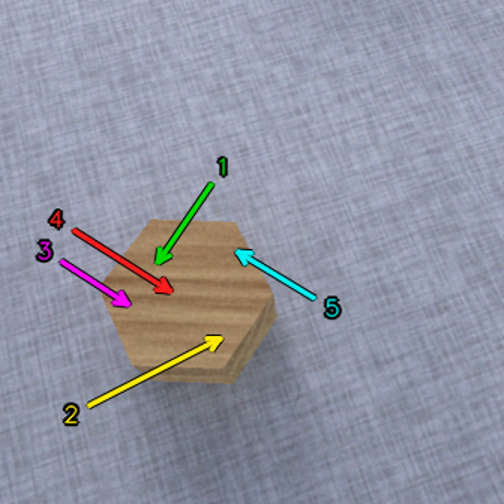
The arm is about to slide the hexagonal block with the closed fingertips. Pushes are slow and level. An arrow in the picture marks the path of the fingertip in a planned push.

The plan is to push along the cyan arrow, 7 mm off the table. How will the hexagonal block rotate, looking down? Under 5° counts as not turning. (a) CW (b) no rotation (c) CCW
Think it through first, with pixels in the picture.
The push goes from (313, 297) to (238, 252).
In the picture, it goes mostly left.
The center of mass is at (193, 303). Projected to the push's height, it's at (196, 308).
The push's line passes above the center of mass.
Pushing left, above the center of mass, turns it counterclockwise.
Answer: c
